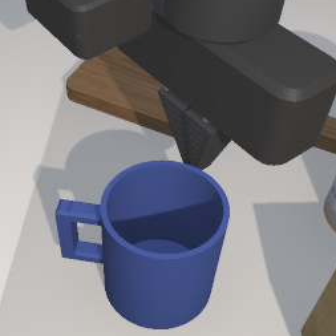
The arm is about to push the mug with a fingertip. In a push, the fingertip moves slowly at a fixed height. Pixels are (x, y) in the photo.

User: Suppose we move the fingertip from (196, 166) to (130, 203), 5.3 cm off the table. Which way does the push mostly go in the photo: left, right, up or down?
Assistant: left

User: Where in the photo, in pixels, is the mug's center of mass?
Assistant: (150, 251)

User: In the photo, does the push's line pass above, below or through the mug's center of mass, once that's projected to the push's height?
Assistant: Above it

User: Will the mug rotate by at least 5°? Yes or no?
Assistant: Yes
